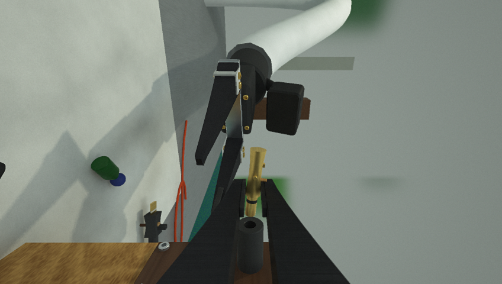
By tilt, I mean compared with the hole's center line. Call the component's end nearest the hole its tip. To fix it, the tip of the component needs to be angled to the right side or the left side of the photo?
It needs to be angled to the right side.
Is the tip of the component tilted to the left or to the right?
The tip is tilted to the left.
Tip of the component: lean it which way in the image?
Right
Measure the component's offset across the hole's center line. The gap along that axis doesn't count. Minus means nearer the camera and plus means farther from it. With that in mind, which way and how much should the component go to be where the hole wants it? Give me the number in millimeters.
+1.2 mm
